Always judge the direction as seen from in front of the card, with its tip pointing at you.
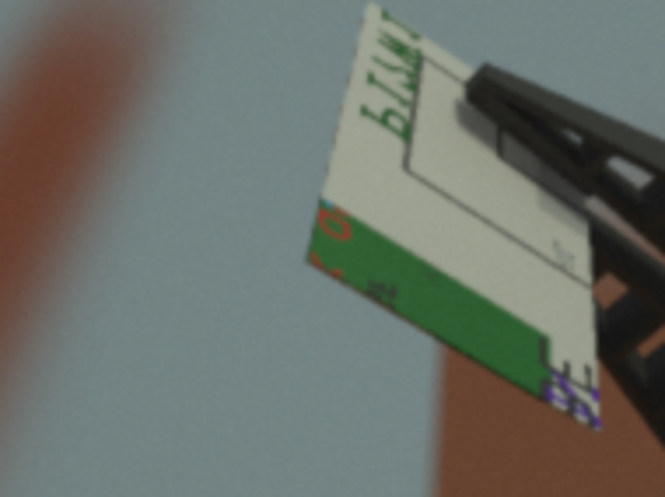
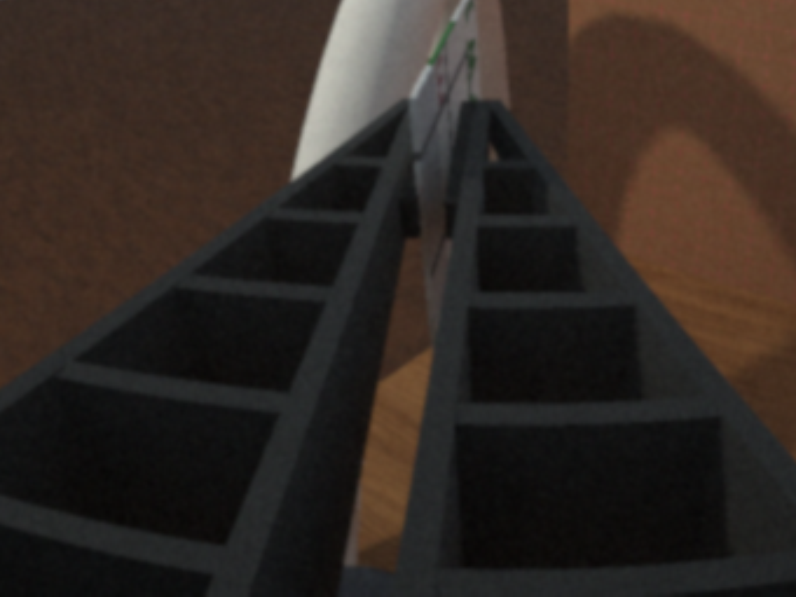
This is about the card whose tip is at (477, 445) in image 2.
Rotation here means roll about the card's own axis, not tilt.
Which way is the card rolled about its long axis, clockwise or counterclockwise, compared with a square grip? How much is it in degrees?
counterclockwise, 5°
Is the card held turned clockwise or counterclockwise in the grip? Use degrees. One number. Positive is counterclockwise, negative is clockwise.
5
